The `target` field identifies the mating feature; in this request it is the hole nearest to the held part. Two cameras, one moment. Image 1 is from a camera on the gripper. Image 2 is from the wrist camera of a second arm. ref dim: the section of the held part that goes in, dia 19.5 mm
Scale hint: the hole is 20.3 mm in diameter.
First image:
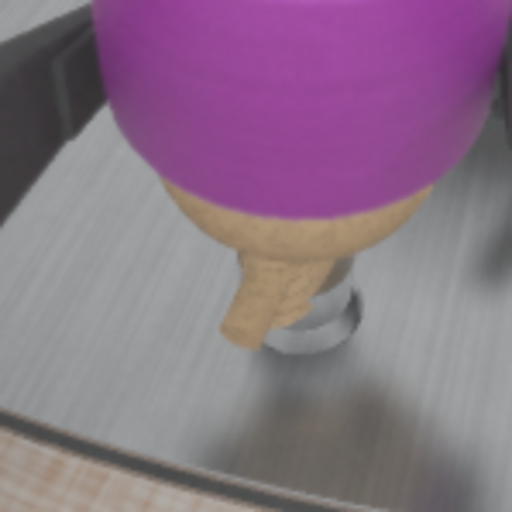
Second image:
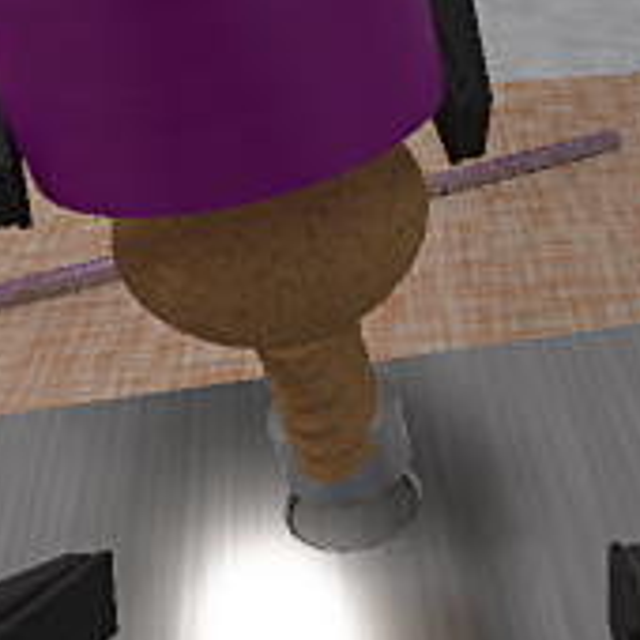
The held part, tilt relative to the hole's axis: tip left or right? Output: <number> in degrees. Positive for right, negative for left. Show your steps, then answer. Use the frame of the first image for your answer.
Tip at (295, 285)
50 mm back along its center line: (298, 92)
If it were straight, that would be at (273, 66)
The difference has a component of 22.1 px right
At about 7.3 px/mm, that's 22.1 / 7.3 = 3.0 mm
Its top leans asin(3.0 / 50) = 3° that way, so its tip points left
So: -3
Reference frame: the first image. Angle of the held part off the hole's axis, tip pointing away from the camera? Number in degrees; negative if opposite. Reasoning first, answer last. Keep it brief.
Tip at (295, 285)
50 mm back along its center line: (298, 92)
If it were straight, that would be at (273, 66)
The difference has a component of 25.1 px closer to the camera
At about 4.78 px/mm, that's 25.1 / 4.78 = 5.3 mm
Its top leans asin(5.3 / 50) = 6° that way, so its tip points farther from the camera
So: 6
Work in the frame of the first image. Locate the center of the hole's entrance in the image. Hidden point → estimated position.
(302, 305)
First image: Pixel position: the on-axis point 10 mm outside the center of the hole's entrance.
(298, 272)
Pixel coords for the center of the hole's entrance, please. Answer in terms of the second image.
(353, 501)
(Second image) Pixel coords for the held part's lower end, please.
(350, 466)
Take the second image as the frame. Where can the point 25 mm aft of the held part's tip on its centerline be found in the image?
(308, 331)
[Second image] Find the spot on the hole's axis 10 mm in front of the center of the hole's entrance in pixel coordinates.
(344, 454)
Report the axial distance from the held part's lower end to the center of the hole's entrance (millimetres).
6.8
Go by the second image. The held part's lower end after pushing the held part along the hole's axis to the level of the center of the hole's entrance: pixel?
(356, 498)
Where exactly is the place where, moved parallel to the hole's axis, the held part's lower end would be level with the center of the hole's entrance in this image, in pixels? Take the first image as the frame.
(298, 307)
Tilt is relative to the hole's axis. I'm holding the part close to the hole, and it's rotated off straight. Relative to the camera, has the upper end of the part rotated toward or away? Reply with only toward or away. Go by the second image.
away
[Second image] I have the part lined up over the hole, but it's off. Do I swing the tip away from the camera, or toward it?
Away from the camera.
